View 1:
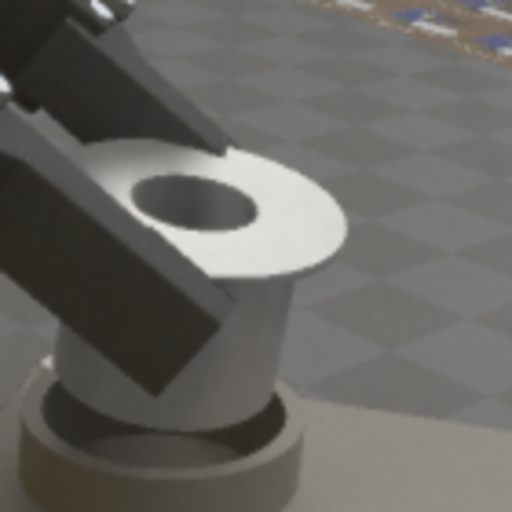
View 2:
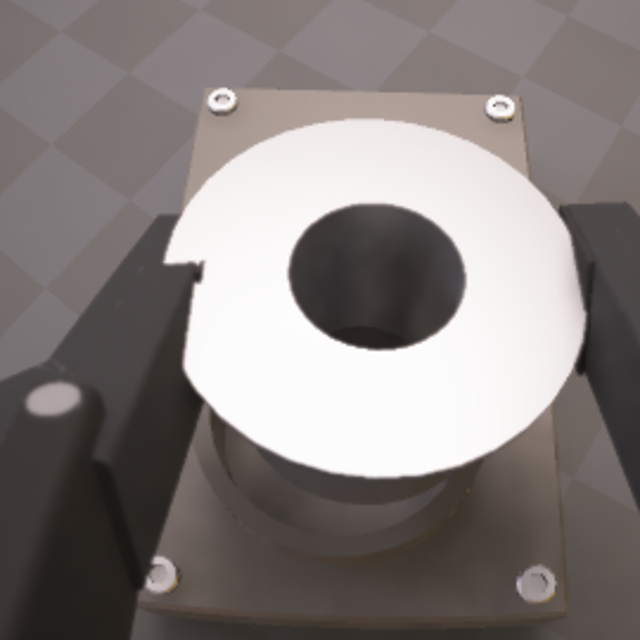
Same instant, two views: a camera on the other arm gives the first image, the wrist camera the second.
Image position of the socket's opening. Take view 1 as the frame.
x=164, y=408

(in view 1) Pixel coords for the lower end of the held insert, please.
x=164, y=368

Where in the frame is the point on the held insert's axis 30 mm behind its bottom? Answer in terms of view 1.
x=194, y=204

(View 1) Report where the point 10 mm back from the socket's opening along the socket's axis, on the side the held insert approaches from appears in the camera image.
x=169, y=353

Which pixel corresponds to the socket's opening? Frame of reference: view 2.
x=339, y=407

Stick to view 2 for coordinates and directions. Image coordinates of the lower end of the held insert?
x=363, y=386

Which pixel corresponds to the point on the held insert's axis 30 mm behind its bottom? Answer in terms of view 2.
x=377, y=273

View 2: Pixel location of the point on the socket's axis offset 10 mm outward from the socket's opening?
x=338, y=386

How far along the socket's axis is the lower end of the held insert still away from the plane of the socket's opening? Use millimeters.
8.9 mm

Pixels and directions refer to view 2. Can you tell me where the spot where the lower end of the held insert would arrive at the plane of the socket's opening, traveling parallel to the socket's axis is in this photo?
x=363, y=406

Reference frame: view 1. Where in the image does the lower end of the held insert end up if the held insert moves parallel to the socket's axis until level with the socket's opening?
x=161, y=418

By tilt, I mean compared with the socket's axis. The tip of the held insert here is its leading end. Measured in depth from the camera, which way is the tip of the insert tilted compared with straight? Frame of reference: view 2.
Toward the camera

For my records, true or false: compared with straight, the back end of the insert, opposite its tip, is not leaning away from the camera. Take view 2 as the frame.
False

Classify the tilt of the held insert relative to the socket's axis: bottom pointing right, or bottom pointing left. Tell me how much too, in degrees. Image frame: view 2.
Left, 3°

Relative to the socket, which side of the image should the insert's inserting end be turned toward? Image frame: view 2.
Right

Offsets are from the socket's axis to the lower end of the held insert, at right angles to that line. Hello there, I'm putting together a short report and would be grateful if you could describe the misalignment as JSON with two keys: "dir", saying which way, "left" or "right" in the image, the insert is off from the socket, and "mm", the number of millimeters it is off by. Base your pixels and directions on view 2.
{"dir": "right", "mm": 3.7}

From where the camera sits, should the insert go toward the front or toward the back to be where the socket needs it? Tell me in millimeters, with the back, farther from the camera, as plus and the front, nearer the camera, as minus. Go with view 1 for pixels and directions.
+3.7 mm

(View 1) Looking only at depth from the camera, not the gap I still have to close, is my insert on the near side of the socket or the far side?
It's on the near side.
